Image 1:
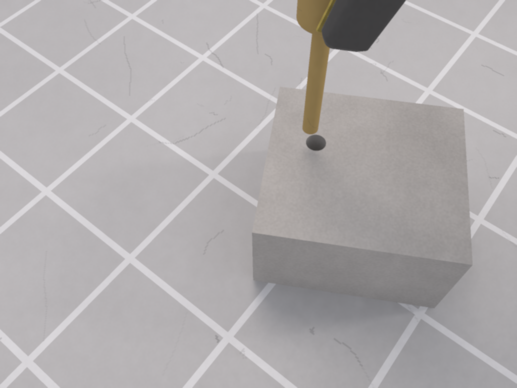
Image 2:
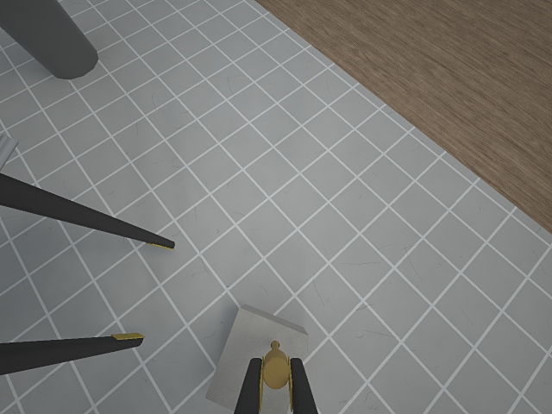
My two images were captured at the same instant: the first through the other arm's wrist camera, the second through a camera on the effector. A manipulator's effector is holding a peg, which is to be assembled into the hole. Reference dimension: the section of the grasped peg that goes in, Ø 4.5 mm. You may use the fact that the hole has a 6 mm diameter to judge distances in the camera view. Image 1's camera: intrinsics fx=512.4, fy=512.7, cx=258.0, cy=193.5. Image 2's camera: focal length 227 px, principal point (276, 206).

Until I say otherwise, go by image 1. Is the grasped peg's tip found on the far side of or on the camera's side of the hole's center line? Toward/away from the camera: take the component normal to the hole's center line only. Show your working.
Image 1: tip at (310, 128), hole at (315, 142)
Image 2: tip at (275, 344), hole at (275, 345)
Let g be the gap along the axis, d the offset away from image 1's camera, and s the offset to the right in image 1
s ≈ -2.2 mm
In image 1 it looks 3.6 mm out along the axis: 0.61 g + 0.79 d + 0.01 s = 3.6
In image 2 it looks 0.0 mm across the axis (right is positive): 0.93 d - 0.36 s = 0.0
Solving: g = 7.0 mm, d = -0.9 mm
Answer: camera's side
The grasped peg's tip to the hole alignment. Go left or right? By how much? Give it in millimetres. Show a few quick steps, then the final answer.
Tip at (310, 128), hole at (315, 142)
Gap along the axis ≈ 7.1 mm
Pushed straight in, it lands at (308, 143)
Its miss has a component of 7.6 px left
Scale that way ≈ 3.41 px/mm
Offset = 7.6 / 3.41 = 2.2 mm
Answer: 2.2 mm right
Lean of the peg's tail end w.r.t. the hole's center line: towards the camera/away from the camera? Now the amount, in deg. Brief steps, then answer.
If it were straight, the peg would be seen about 39° from end-on
It's seen about 39° from end-on
Its tail end leans 39 - 39 = 0°
Answer: 0°
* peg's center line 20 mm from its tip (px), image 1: (316, 77)
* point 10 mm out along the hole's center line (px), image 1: (319, 120)
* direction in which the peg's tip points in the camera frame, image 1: [0.01, 0.53, 0.85]
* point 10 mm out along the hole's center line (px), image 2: (275, 349)
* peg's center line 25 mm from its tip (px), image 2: (275, 355)
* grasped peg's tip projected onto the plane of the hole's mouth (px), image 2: (275, 341)
